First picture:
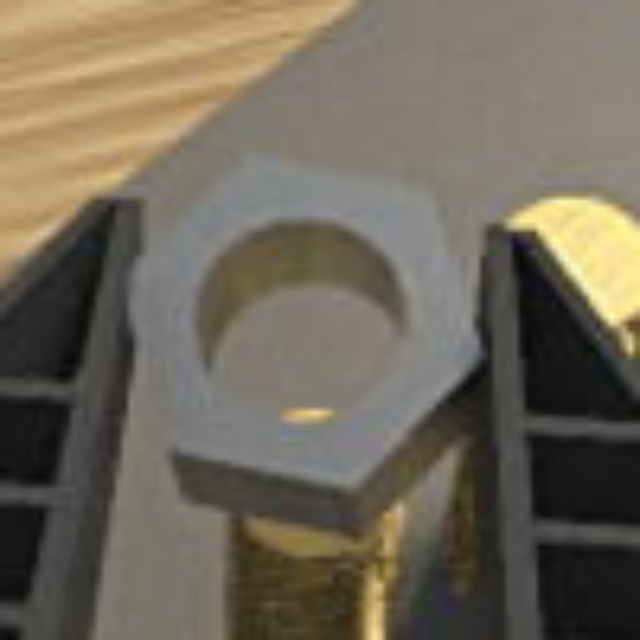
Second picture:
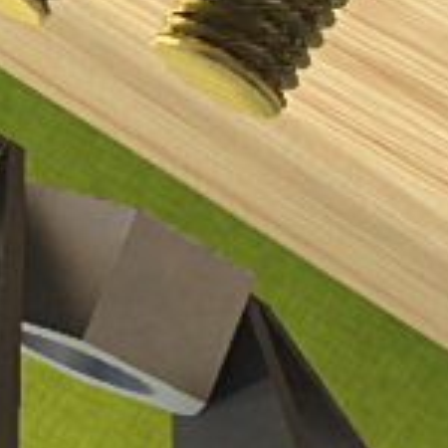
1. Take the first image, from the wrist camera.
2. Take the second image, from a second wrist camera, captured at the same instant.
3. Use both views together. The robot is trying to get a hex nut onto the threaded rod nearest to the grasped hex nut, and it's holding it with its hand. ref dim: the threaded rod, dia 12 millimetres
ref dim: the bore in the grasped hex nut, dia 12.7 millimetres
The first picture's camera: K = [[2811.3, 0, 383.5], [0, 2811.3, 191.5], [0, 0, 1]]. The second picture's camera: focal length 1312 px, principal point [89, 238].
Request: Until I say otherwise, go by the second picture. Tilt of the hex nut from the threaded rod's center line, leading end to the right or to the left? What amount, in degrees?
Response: left, 8 deg
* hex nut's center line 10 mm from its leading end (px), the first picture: [300, 318]
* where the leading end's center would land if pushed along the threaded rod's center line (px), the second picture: [222, 88]
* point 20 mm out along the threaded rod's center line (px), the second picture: [81, 301]
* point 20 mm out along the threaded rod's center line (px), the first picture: [330, 333]
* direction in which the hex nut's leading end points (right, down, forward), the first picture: [0.04, 0.41, 0.91]
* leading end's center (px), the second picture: [130, 241]
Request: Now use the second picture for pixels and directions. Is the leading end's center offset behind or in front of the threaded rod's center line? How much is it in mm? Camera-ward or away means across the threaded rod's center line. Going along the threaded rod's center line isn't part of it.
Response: behind, 0.4 mm
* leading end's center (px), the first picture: [311, 378]
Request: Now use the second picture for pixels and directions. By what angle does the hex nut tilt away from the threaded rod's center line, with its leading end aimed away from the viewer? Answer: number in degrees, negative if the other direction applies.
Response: 7
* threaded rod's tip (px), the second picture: [213, 81]
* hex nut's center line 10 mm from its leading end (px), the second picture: [80, 359]
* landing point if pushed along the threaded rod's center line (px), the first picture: [303, 480]
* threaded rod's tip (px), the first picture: [317, 483]
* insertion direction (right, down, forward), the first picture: [-0.06, 0.54, 0.84]
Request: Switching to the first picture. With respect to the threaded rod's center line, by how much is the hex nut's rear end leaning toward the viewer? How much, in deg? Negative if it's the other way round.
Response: 9
